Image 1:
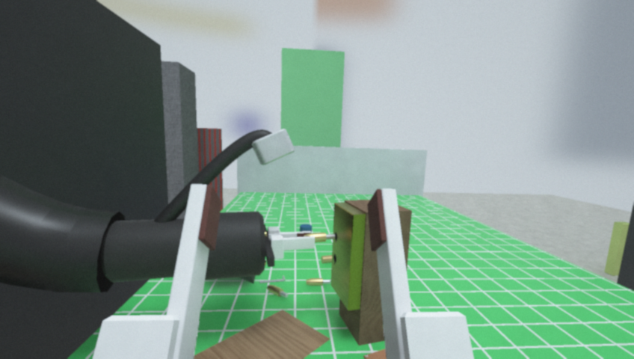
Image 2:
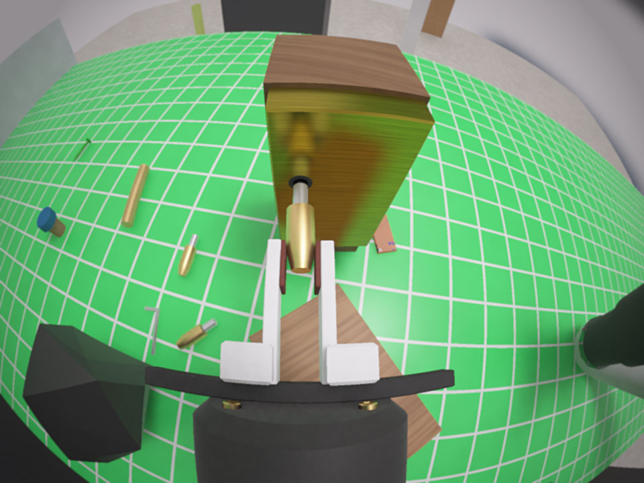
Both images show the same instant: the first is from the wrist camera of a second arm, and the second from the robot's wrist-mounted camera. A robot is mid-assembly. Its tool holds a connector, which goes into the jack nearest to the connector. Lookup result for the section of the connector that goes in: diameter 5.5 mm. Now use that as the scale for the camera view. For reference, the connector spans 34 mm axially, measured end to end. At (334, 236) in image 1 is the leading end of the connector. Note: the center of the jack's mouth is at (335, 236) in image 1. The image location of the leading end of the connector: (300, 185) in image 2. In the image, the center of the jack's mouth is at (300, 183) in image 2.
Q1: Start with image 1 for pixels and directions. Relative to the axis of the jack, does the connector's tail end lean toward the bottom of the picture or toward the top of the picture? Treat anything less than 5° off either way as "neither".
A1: neither
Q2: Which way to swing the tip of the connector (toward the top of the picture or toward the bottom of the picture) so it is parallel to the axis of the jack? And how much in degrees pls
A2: 0.0°
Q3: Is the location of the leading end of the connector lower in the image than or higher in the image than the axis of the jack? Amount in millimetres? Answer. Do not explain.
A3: 0.1 mm higher
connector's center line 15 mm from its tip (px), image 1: (321, 237)
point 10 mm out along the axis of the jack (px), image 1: (327, 237)
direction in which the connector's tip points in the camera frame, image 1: [0.96, -0.01, 0.29]
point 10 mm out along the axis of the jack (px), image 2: (300, 204)
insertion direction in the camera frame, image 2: [-0.04, -0.91, 0.42]
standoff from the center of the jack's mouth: 1.4 mm
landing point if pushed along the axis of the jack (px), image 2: (300, 183)
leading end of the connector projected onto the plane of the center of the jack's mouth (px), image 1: (335, 236)
